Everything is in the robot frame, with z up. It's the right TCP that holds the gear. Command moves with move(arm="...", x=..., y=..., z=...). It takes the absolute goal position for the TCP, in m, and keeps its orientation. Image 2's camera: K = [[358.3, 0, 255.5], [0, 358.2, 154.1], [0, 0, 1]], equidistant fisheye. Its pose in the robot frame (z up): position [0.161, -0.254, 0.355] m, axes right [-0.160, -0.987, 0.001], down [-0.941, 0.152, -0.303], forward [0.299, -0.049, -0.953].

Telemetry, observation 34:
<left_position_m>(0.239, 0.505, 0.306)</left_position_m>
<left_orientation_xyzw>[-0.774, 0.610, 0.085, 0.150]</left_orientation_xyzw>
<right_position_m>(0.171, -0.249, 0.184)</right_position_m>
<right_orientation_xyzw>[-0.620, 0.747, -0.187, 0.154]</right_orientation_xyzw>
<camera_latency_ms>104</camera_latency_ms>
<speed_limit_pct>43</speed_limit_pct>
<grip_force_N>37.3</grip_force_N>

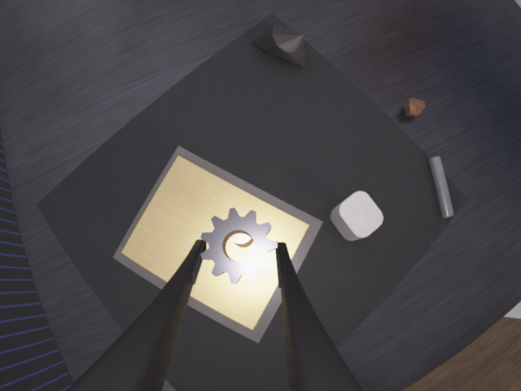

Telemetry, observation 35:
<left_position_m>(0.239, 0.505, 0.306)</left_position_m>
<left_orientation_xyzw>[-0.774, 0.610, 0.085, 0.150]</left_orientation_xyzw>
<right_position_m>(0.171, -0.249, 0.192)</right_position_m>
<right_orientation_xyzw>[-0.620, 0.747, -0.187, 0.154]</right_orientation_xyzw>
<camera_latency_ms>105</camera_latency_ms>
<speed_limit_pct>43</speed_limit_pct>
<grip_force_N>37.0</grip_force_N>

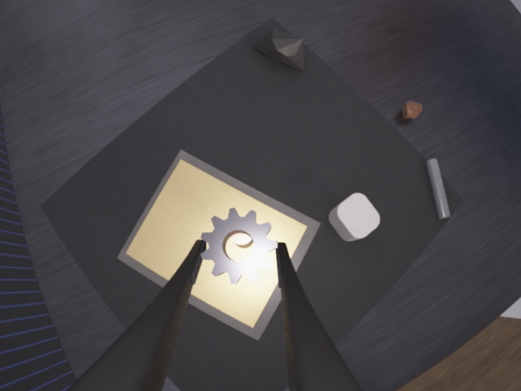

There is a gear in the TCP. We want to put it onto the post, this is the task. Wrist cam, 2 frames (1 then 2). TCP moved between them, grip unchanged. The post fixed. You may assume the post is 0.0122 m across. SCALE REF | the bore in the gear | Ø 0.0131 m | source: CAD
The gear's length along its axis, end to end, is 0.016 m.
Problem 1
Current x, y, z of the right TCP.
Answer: (0.171, -0.249, 0.192)
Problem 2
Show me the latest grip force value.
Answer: 37.0 N
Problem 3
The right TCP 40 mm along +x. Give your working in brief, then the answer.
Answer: Now at (0.171, -0.249, 0.192)
Move by (0.040, 0.000, 0.000)
x: 0.171 + 0.040 = 0.211
y: -0.249 + 0.000 = -0.249
z: 0.192 + 0.000 = 0.192
=> move(arm="right", x=0.211, y=-0.249, z=0.192)
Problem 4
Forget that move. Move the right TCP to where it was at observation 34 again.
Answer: move(arm="right", x=0.171, y=-0.249, z=0.184)
